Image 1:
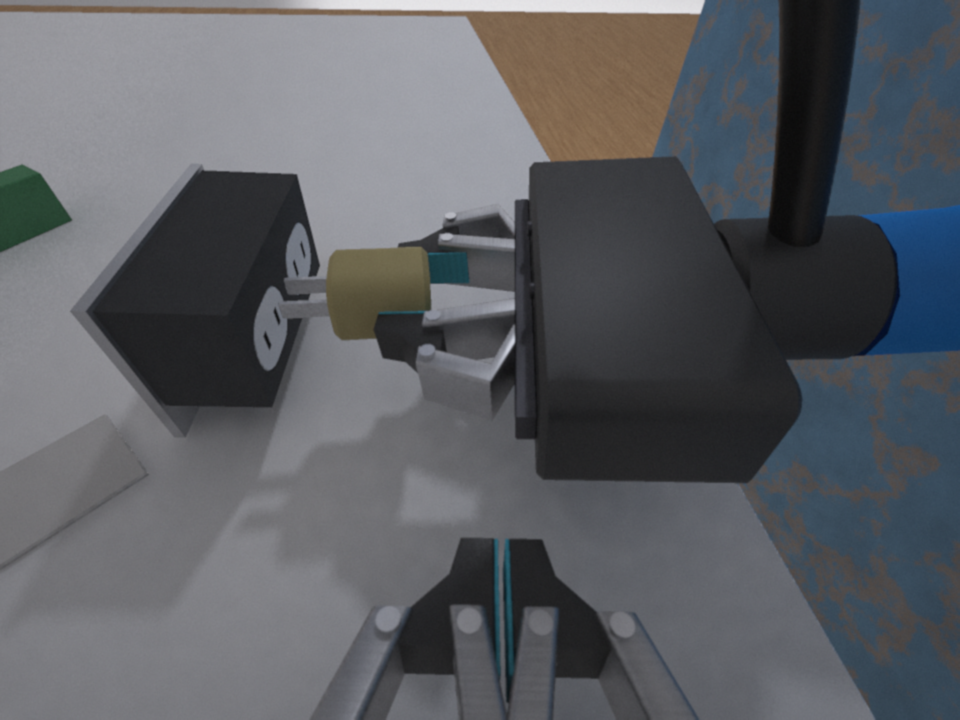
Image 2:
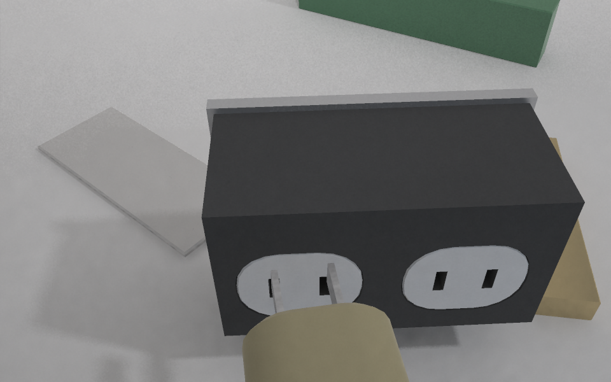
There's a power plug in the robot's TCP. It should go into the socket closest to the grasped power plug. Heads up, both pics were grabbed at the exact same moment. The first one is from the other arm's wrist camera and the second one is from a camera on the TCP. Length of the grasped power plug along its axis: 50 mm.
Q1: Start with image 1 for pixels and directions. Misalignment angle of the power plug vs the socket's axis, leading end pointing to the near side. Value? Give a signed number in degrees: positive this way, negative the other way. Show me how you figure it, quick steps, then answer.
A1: If it were straight, the power plug would be seen about 70° from end-on
It's seen about 75° from end-on
Its rear end leans 75 - 70 = 5° to the far side, so its leading end points to the near side
Answer: 5

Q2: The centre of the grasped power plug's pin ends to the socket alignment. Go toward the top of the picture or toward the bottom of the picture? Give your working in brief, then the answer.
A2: Leading end at [283, 298], socket at [272, 328]
Gap along the axis ≈ 7.5 mm
Pushed straight in, it lands at [260, 297]
Its miss has a component of 30.6 px toward the top of the picture
Scale that way ≈ 2.83 px/mm
Offset = 30.6 / 2.83 = 10.8 mm
Answer: down

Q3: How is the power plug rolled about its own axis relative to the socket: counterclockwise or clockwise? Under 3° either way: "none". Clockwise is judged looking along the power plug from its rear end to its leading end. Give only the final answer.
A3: none

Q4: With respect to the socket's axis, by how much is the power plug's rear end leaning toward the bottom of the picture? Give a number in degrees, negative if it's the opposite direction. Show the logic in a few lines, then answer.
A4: Leading end at [283, 298]
50 mm back along its center line: [428, 291]
If it were straight, that would be at [428, 302]
The difference has a component of 11.2 px toward the top of the picture
At about 2.85 px/mm, that's 11.2 / 2.85 = 3.9 mm
Its rear end leans asin(3.9 / 50) = 4° that way, so its leading end points toward the bottom of the picture
Answer: -4

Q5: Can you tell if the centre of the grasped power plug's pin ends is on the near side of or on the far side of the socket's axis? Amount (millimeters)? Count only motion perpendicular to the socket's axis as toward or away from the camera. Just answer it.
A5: near side, 9.5 mm
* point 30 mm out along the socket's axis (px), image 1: [355, 330]
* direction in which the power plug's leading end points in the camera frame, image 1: [-0.99, 0.06, -0.12]
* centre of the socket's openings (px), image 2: [299, 287]
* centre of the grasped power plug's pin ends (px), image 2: [302, 274]
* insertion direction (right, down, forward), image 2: [-0.05, -0.69, 0.72]
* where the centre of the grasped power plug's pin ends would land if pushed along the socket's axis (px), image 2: [300, 249]

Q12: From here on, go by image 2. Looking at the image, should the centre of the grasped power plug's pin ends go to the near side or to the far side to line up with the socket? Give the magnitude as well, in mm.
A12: far side, 14.4 mm
